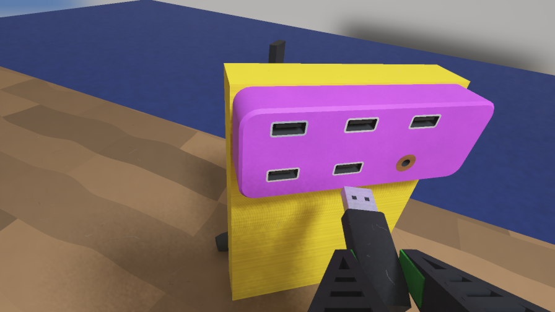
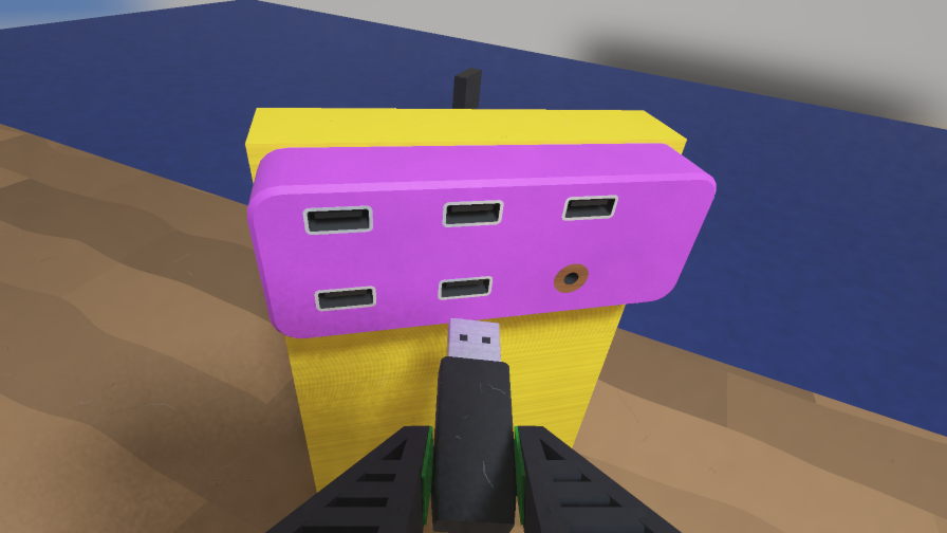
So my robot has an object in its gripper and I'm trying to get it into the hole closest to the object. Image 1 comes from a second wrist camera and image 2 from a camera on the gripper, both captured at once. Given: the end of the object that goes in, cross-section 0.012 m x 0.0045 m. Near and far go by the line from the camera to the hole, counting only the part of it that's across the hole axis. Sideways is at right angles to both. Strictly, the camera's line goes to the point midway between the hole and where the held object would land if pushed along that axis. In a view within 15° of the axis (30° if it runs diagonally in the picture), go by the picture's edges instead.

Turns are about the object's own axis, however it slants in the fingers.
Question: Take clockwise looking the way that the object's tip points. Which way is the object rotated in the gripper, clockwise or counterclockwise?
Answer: clockwise
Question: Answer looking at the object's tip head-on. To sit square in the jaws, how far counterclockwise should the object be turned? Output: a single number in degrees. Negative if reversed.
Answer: -10.0
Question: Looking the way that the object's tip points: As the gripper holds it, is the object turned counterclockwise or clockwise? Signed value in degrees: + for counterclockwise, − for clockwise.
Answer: -10.0
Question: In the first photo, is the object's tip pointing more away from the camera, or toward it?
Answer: away
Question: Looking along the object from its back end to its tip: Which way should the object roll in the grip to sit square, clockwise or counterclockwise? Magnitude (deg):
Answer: 10.0° counterclockwise
